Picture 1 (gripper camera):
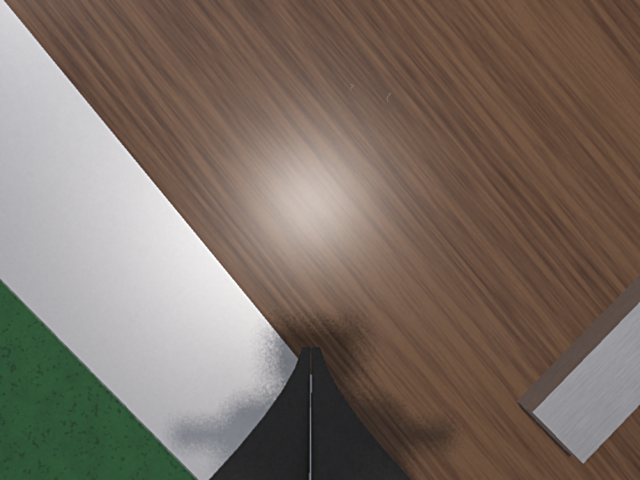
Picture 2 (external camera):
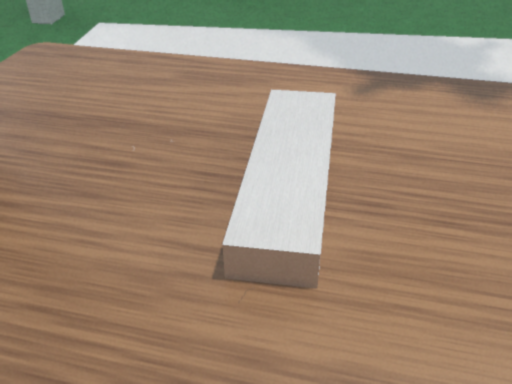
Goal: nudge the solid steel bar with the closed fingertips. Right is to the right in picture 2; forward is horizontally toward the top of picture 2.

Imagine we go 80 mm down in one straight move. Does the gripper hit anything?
No
